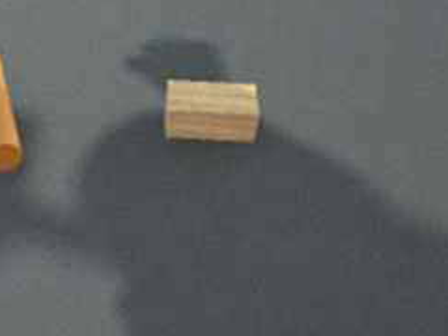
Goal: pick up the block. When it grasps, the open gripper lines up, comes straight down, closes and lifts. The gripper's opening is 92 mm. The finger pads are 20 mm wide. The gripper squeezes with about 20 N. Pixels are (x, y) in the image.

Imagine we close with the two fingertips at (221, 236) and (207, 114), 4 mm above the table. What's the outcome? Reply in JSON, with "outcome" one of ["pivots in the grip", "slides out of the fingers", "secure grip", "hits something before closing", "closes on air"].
{"outcome": "hits something before closing"}
